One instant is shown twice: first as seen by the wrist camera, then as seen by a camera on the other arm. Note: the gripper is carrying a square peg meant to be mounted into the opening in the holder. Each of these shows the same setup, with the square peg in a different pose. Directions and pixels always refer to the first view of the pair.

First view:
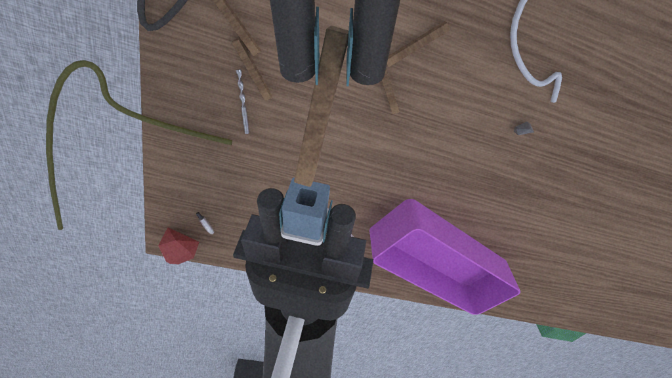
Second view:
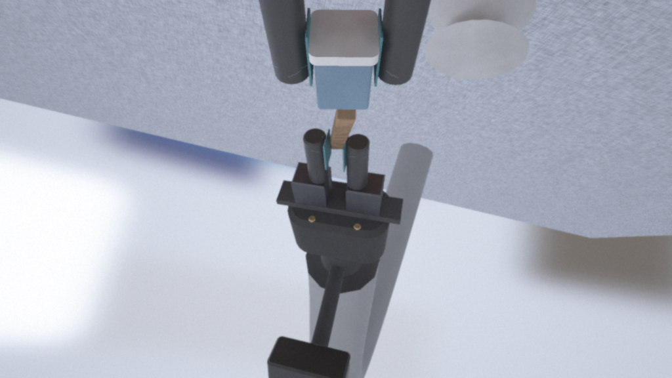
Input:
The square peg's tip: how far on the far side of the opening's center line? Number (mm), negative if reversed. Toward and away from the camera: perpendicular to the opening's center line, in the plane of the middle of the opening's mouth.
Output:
+0.4

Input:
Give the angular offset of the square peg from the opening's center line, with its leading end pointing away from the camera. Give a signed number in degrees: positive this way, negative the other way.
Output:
-21
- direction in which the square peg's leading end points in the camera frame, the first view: [-0.24, 0.80, 0.55]

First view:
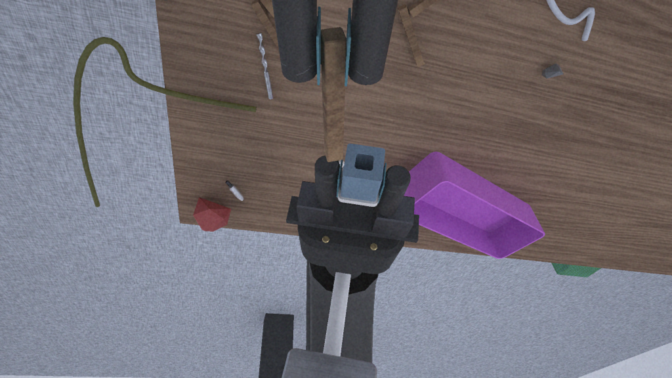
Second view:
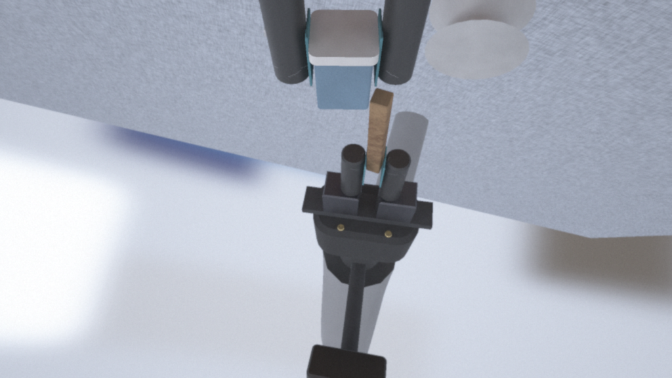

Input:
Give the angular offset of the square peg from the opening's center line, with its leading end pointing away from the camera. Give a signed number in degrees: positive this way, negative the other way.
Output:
-6
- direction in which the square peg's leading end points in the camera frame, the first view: [0.00, 0.55, 0.84]
